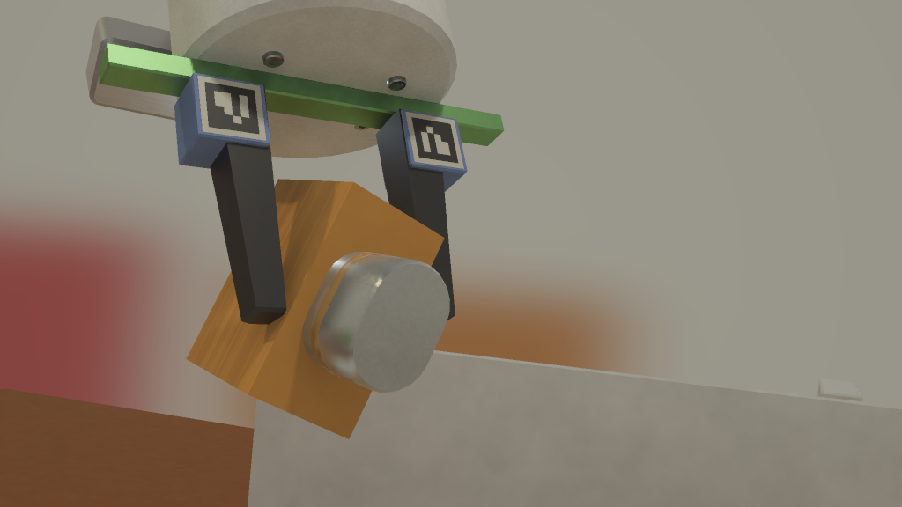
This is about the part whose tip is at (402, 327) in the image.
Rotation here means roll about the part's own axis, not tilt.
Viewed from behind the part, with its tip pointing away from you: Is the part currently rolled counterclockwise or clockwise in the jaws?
counterclockwise
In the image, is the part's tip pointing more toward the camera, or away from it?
toward
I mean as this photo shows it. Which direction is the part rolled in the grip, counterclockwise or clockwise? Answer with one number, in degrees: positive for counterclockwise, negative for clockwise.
-23
